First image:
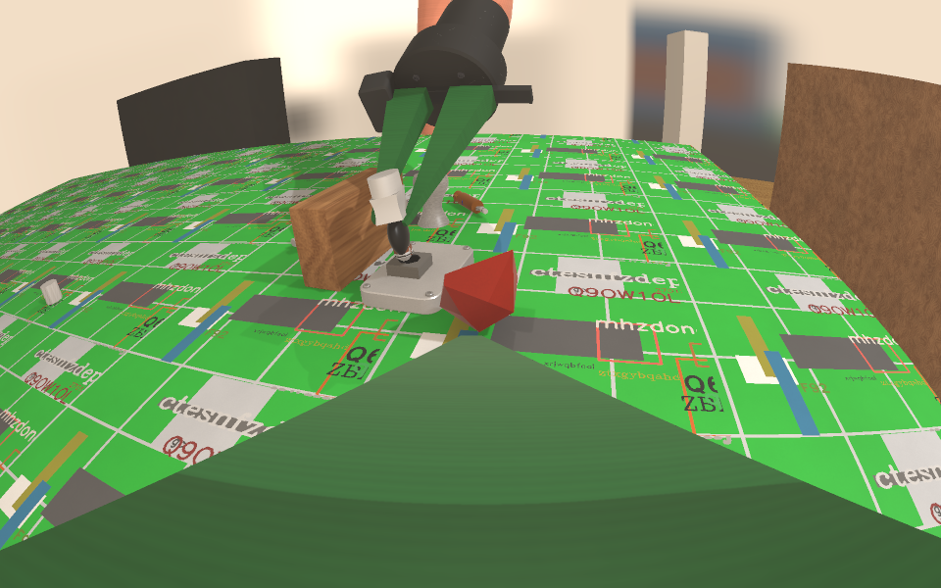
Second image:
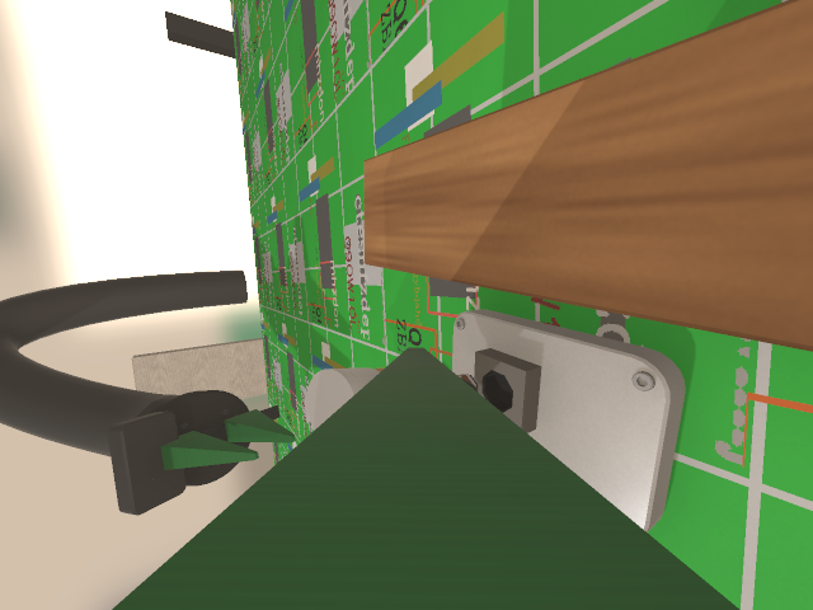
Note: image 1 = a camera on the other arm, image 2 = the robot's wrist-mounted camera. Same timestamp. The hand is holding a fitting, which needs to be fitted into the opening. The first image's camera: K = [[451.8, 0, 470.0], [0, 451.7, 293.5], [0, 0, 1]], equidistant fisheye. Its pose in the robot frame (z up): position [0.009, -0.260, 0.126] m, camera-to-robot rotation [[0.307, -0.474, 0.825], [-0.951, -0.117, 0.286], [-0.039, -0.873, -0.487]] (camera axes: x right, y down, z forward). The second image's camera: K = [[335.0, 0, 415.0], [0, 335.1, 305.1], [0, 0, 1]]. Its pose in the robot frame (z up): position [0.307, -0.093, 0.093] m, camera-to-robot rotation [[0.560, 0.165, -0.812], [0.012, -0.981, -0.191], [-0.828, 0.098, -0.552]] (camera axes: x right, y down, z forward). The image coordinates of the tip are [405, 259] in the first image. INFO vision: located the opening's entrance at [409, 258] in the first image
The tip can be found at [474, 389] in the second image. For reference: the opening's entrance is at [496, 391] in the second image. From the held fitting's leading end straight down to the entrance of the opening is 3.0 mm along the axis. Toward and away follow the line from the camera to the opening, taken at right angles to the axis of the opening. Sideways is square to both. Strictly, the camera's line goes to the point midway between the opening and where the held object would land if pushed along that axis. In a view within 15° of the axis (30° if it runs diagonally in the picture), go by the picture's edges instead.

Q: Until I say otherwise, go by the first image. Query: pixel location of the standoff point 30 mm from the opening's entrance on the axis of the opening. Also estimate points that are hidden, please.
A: [404, 212]

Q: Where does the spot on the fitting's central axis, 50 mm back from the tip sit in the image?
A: [384, 179]

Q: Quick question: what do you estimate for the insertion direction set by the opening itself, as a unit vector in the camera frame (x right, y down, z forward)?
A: [0.04, 0.87, 0.49]

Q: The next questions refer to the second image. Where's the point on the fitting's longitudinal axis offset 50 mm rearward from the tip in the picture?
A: [339, 403]

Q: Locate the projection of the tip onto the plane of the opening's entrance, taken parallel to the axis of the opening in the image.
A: [480, 387]

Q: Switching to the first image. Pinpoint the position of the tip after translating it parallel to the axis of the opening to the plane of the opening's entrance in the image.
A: [406, 264]

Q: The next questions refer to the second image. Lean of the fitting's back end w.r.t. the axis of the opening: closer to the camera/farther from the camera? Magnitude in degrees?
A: Closer, 7.1°

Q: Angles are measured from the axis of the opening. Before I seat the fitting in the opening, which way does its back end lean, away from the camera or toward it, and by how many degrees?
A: Toward the camera, by 7.1 degrees.

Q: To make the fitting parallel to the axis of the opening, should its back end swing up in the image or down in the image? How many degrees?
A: Down, 8.0°

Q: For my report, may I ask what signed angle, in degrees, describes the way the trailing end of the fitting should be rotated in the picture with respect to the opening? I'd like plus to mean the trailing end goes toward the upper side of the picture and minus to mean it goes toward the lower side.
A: -8.0°

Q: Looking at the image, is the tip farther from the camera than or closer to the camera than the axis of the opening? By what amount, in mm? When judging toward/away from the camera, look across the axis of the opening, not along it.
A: Farther, 7.1 mm

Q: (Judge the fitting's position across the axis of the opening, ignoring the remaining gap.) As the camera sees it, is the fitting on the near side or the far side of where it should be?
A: the far side

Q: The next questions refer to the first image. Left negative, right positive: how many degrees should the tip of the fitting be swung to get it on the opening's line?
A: -8.7°

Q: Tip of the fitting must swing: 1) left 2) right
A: 1
